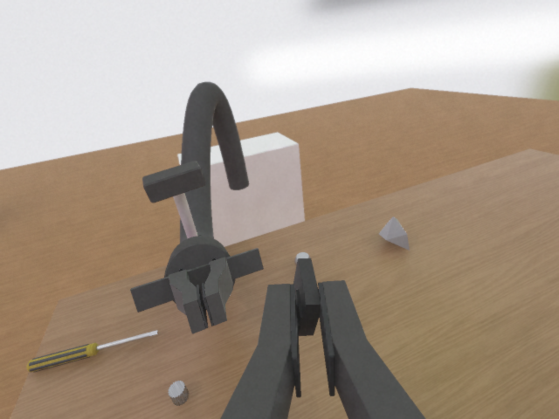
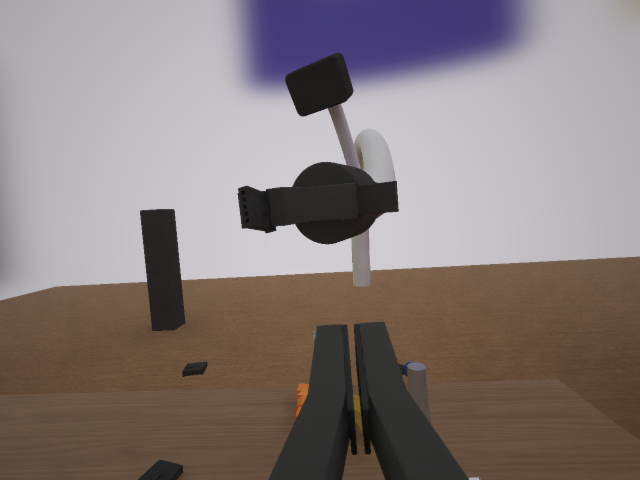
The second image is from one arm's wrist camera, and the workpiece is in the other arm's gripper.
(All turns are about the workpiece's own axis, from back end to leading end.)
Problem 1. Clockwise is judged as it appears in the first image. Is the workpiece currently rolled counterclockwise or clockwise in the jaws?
clockwise
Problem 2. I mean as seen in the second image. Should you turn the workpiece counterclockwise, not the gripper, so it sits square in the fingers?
no
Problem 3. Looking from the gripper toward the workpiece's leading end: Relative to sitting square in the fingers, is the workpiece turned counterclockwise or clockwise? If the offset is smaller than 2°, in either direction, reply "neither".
clockwise
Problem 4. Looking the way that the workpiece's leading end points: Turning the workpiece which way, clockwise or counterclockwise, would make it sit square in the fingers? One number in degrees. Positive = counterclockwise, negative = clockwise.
10
